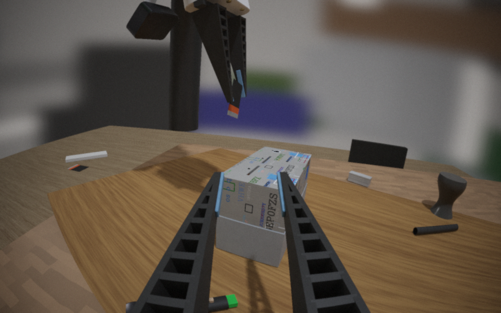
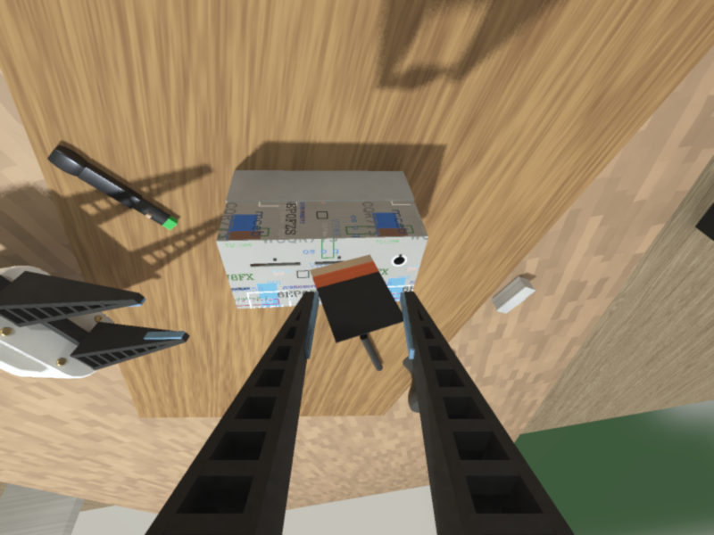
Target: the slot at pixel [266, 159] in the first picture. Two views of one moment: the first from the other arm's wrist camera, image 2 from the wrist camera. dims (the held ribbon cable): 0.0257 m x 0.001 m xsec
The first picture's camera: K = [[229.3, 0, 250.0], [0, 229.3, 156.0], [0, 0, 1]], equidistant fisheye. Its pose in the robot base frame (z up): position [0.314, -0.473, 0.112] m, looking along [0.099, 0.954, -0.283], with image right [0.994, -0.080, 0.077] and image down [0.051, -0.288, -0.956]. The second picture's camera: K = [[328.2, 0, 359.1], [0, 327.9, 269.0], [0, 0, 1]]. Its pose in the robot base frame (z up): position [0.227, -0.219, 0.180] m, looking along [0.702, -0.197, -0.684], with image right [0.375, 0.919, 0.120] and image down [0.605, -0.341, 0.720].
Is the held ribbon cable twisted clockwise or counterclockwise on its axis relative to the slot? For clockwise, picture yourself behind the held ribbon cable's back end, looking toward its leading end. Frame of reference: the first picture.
counterclockwise

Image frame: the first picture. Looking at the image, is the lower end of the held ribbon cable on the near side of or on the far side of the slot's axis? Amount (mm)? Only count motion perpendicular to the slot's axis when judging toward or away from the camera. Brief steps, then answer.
The first picture: leading end at (232, 116), slot at (266, 159)
The second picture: leading end at (340, 262), slot at (339, 262)
Let g be the gap along the axis, d the offset away from the first picture's camera, and s the offset to the right in the first picture
s ≈ -36.0 mm
In the first picture it looks 37.8 mm out along the axis: 0.96 g + 0.29 d + 0.02 s = 37.8
In the second picture it looks 0.6 mm across the axis (right is positive): 0.97 d + 0.26 s = 0.6
Solving: g = 37.0 mm, d = 10.3 mm
So: far side, 10.3 mm

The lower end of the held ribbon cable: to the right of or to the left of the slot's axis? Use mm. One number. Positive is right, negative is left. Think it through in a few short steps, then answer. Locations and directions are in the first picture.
Leading end at (232, 116), slot at (266, 159)
Gap along the axis ≈ 37.3 mm
Pushed straight in, it lands at (230, 153)
Its miss has a component of 36.7 px left
Scale that way ≈ 1.02 px/mm
Offset = 36.7 / 1.02 = 36.0 mm
So: -36.0

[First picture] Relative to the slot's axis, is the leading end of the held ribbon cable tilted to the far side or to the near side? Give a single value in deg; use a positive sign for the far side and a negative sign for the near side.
-13

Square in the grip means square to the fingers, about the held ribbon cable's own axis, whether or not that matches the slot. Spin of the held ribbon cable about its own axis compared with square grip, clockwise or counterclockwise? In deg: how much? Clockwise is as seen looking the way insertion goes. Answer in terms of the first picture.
0 degrees
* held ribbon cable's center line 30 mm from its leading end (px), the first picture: (237, 86)
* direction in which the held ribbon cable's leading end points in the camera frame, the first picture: [-0.16, 0.99, 0.06]
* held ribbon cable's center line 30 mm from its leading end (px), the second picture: (367, 320)
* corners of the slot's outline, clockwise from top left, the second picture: (315, 262), (362, 260), (362, 263), (315, 264)
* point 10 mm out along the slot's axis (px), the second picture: (340, 275)
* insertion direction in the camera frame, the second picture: [-0.12, -0.72, 0.68]
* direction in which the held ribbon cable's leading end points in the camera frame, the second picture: [-0.35, -0.69, 0.64]
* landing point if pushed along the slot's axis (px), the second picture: (334, 208)
